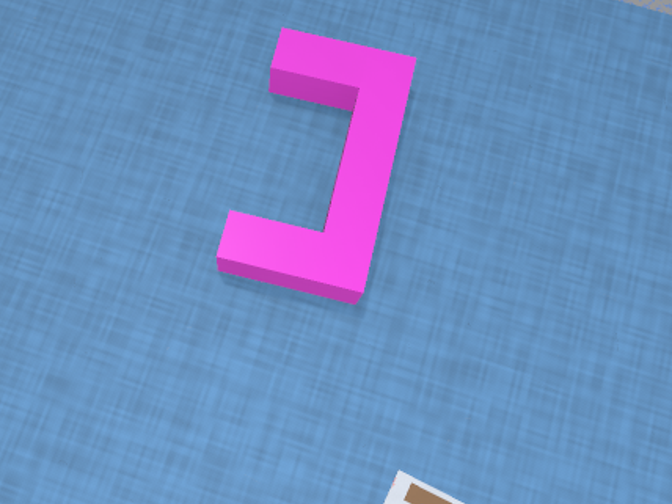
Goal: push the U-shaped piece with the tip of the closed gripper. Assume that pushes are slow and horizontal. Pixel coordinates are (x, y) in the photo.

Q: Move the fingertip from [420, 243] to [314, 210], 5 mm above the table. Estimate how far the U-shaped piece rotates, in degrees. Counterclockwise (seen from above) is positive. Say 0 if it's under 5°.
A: -23
